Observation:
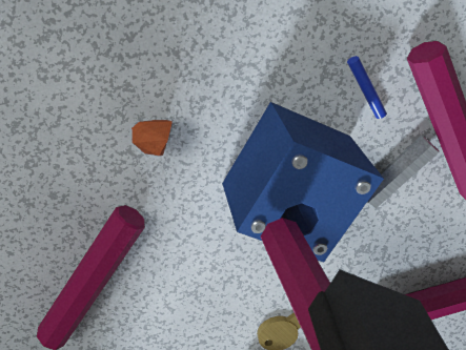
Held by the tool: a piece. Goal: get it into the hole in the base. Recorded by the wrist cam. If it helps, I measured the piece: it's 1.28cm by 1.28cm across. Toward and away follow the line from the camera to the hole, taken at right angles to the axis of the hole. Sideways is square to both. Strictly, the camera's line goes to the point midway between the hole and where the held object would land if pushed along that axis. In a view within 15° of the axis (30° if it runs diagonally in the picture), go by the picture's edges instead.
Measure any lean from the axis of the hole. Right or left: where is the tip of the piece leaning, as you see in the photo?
left
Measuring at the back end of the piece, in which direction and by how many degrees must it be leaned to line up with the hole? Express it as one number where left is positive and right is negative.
+3°
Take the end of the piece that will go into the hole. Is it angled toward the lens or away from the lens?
Away from the lens
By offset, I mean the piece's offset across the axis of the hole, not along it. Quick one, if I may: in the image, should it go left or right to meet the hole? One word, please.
right
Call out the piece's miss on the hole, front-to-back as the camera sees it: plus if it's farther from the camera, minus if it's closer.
-3.8 mm
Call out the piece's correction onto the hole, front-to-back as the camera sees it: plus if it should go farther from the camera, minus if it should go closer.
+3.8 mm
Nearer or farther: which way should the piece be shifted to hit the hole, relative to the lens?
Farther
